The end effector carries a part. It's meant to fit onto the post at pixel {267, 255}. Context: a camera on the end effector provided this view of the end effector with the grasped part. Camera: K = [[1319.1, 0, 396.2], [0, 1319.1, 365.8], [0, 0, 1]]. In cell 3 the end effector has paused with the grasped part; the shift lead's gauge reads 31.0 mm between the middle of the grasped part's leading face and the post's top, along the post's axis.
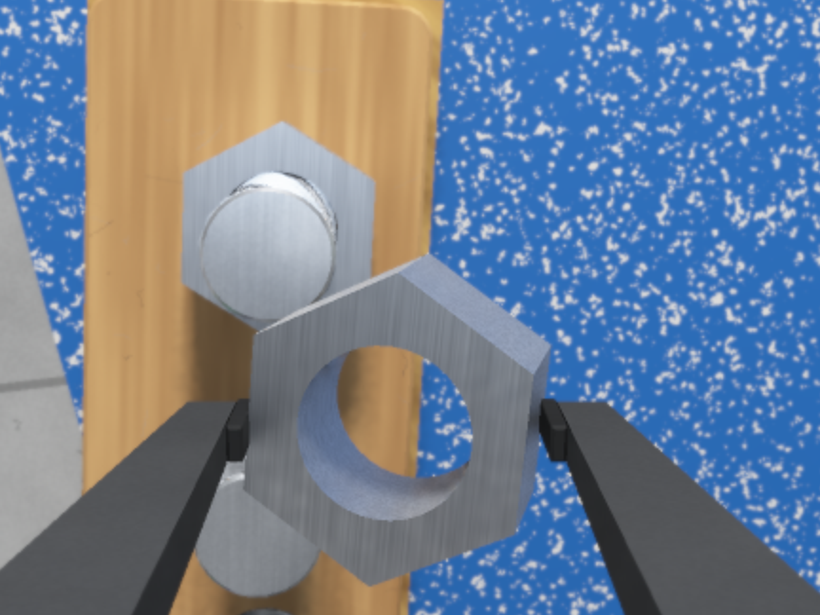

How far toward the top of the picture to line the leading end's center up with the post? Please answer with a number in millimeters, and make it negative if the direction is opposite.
18.4
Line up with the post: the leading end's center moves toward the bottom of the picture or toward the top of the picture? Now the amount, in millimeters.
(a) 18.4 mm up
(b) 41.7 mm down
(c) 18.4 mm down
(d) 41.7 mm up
a
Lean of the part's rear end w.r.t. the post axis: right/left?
Left
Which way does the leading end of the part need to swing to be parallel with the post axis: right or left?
Left
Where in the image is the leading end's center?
(415, 399)
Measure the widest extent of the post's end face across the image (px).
129 px
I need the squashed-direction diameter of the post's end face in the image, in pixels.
126 px
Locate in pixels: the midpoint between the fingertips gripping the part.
(396, 414)
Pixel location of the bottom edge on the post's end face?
(268, 319)
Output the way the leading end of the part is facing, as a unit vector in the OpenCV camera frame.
[0.23, -0.21, 0.95]
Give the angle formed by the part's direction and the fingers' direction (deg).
13 deg
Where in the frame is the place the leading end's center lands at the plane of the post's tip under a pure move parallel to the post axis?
(404, 361)
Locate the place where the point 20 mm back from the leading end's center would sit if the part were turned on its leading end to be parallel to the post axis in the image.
(424, 430)
